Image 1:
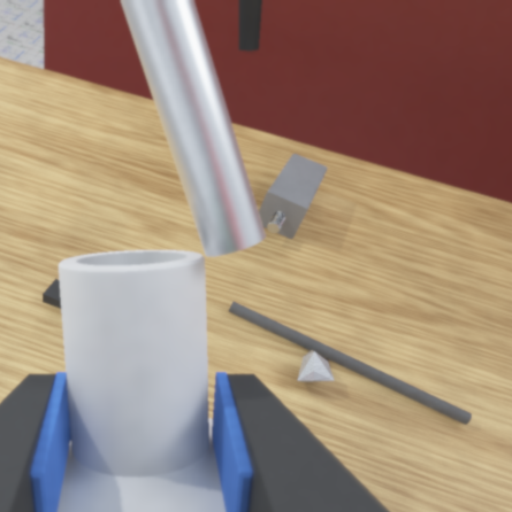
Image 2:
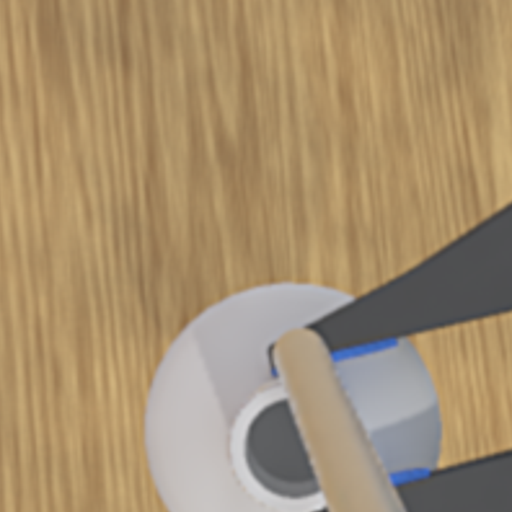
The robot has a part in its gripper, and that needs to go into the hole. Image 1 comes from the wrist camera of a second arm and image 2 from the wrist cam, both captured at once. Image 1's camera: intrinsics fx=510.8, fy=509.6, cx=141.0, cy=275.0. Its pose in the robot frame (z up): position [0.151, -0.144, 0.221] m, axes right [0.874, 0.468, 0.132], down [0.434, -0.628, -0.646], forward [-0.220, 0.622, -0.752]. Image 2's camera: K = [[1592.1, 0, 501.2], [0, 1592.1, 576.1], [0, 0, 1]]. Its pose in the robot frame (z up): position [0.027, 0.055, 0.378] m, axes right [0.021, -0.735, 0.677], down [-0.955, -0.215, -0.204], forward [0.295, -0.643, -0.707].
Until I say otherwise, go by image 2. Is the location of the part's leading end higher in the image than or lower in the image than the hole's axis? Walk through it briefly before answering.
Leading end at (299, 354), hole at (294, 448)
Gap along the axis ≈ 1.8 mm
Pushed straight in, it lands at (299, 354)
Its miss has a component of 94.3 px up in the image
Scale that way ≈ 5.76 px/mm
Offset = 94.3 / 5.76 = 16.4 mm
=> higher
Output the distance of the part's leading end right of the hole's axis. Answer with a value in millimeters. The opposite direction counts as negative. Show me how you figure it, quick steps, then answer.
Leading end at (299, 354), hole at (294, 448)
Gap along the axis ≈ 1.8 mm
Pushed straight in, it lands at (299, 354)
Its miss has a component of 6.6 px right
Scale that way ≈ 5.78 px/mm
Offset = 6.6 / 5.78 = 1.1 mm
=> 1.1
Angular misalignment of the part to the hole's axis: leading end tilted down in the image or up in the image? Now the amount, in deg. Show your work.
Leading end at (299, 354)
50 mm back along its center line: (342, 454)
If it were straight, that would be at (300, 360)
The difference has a component of 95.0 px down in the image
At about 7.0 px/mm, that's 95.0 / 7.0 = 13.6 mm
Its back end leans asin(13.6 / 50) = 16° that way, so its leading end points up in the image
=> up, 16 deg
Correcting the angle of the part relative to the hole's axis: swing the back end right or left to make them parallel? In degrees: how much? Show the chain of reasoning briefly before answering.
Leading end at (299, 354)
50 mm back along its center line: (342, 454)
If it were straight, that would be at (300, 360)
The difference has a component of 40.2 px right
At about 7.01 px/mm, that's 40.2 / 7.01 = 5.7 mm
Its back end leans asin(5.7 / 50) = 7° that way, so its leading end points left
=> left, 7 deg
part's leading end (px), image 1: (235, 245)
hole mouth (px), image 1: (131, 258)
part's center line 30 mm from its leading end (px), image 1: (170, 42)
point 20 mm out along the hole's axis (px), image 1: (125, 128)
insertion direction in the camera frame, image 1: [0.05, 0.99, 0.15]
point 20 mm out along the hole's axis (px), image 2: (294, 457)
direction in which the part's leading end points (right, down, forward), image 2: [-0.24, -0.41, 0.88]
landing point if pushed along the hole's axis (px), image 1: (235, 257)
